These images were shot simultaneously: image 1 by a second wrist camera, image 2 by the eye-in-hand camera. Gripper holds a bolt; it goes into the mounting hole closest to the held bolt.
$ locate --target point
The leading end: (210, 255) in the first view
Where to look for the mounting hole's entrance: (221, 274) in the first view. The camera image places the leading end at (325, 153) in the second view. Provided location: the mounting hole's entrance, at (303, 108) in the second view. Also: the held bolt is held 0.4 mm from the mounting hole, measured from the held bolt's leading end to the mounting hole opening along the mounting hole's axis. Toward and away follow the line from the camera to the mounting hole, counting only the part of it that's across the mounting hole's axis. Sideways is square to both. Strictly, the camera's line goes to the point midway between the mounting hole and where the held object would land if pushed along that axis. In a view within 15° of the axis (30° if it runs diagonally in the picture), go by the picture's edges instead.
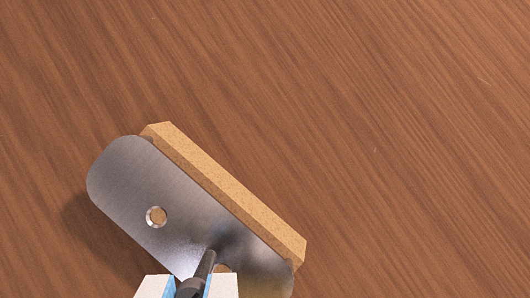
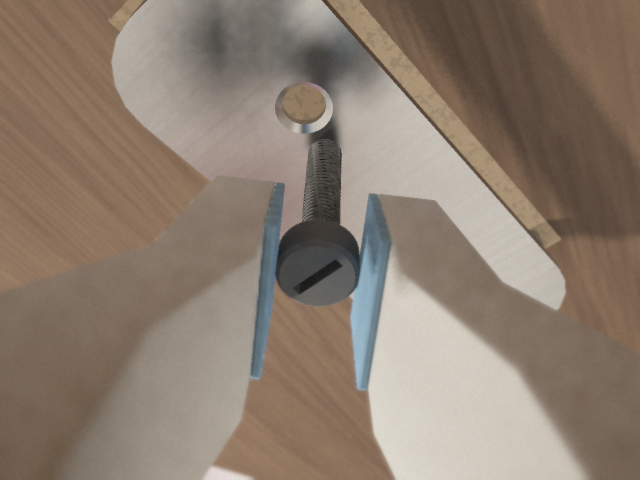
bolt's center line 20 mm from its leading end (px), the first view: (200, 279)
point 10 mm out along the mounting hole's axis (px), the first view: (216, 284)
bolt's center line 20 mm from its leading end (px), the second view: (321, 216)
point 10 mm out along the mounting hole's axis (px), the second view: (302, 140)
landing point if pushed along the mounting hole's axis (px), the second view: (325, 151)
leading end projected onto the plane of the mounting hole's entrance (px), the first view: (210, 255)
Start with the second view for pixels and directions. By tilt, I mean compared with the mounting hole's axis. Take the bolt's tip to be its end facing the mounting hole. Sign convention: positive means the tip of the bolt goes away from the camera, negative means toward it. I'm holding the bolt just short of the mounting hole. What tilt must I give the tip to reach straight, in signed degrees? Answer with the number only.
-5
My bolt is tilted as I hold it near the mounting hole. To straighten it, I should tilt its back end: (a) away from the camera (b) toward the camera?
a
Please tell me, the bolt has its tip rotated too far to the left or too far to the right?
Too far to the right.
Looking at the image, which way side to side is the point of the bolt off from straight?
Right
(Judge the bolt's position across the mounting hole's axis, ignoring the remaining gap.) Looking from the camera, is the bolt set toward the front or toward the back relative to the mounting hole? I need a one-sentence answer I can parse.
It is set toward the back.
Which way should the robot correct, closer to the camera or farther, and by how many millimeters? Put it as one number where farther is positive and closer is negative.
-8.6 mm
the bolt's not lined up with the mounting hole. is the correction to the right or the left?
to the left
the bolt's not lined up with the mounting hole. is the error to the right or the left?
to the right
